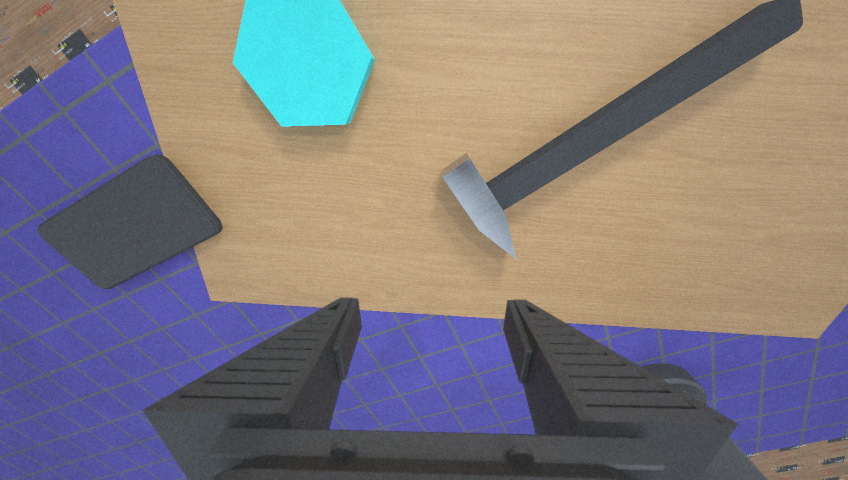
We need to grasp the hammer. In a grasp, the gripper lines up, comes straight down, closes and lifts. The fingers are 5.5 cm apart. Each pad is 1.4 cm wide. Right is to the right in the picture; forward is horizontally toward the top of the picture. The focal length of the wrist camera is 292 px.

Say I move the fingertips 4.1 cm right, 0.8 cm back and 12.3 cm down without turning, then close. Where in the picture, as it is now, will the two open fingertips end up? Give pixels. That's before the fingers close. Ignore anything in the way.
(449, 216) and (521, 216)

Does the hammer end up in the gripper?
Yes
